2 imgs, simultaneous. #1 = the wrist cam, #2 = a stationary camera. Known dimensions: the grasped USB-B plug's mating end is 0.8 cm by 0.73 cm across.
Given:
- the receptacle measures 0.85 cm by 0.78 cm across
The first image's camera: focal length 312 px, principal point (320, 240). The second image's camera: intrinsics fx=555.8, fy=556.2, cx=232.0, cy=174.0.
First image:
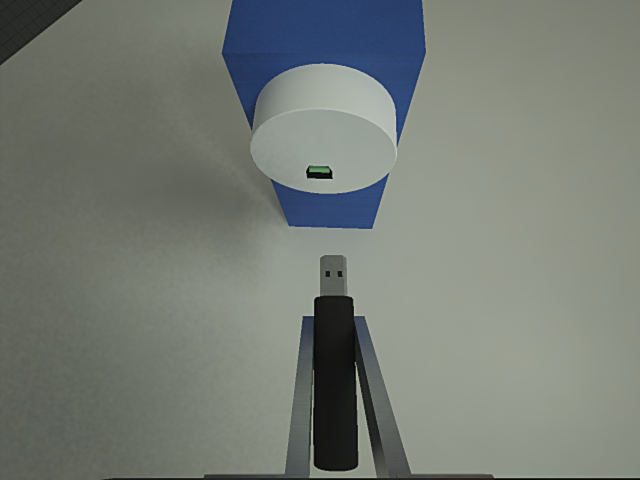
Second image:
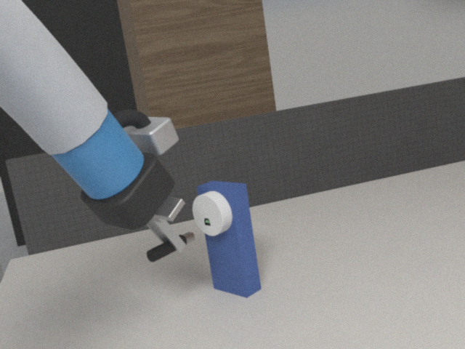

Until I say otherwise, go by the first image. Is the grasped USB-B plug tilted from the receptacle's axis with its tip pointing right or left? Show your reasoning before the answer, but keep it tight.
Tip at (333, 258)
50 mm back along its center line: (335, 450)
If it were straight, that would be at (325, 450)
The difference has a component of 10.5 px right
At about 3.99 px/mm, that's 10.5 / 3.99 = 2.6 mm
Its tail end leans asin(2.6 / 50) = 3° that way, so its tip points left
Answer: left
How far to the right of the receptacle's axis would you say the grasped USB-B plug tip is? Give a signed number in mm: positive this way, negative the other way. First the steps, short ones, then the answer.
Tip at (333, 258), receptacle at (319, 172)
Gap along the axis ≈ 26.9 mm
Pushed straight in, it lands at (336, 179)
Its miss has a component of 17.2 px right
Scale that way ≈ 3.09 px/mm
Offset = 17.2 / 3.09 = 5.6 mm
Answer: 5.6
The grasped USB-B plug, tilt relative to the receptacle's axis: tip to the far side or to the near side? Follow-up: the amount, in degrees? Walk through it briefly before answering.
If it were straight, the grasped USB-B plug would be seen about 74° from end-on
It's seen about 75° from end-on
Its tail end leans 75 - 74 = 1° to the far side, so its tip points to the near side
Answer: near side, 1°
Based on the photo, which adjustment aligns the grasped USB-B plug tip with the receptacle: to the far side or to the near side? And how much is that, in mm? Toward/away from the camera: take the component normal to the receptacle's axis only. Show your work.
The first image: tip at (333, 258), receptacle at (319, 172)
The second image: tip at (191, 235), receptacle at (207, 221)
Let g be the gap along the axis, d the offset away from the first image's camera, and s the offset to the right in the first image
s ≈ 5.6 mm
In the first image it looks 25.0 mm out along the axis: 0.86 g + 0.52 d - 0.02 s = 25.0
In the second image it looks 5.9 mm across the axis (down is positive): 0.9 d + 0.43 s = 5.9
Solving: g = 26.9 mm, d = 3.9 mm
Answer: near side, 3.9 mm
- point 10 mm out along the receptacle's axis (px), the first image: (317, 200)
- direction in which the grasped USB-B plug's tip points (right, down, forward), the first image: [0.00, -0.95, 0.32]
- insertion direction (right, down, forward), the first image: [0.05, -0.94, 0.32]
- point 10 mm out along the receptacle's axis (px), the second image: (199, 225)
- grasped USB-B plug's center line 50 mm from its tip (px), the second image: (152, 255)
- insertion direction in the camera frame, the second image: [0.68, -0.26, 0.68]
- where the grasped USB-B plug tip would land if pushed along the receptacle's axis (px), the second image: (211, 226)
